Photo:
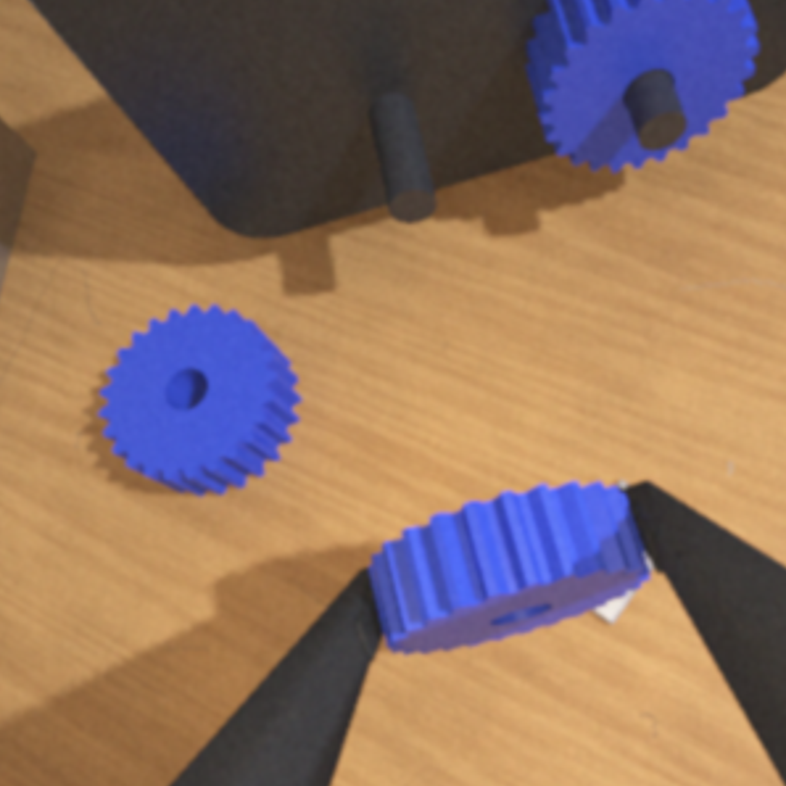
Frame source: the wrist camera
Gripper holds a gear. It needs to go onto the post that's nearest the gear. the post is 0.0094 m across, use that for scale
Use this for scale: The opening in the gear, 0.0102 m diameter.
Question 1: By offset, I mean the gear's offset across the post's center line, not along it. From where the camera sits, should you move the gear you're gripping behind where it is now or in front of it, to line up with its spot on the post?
Behind
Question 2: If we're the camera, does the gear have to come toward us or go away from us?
away from us
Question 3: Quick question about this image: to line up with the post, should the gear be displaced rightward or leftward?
It should be displaced leftward.
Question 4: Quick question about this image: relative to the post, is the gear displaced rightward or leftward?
It's displaced rightward.
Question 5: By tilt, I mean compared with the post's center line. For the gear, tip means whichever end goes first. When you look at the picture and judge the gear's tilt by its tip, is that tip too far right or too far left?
The tip is too far left.
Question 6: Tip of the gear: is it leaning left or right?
Left.
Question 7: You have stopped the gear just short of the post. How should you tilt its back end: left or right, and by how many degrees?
Left, 2.7°
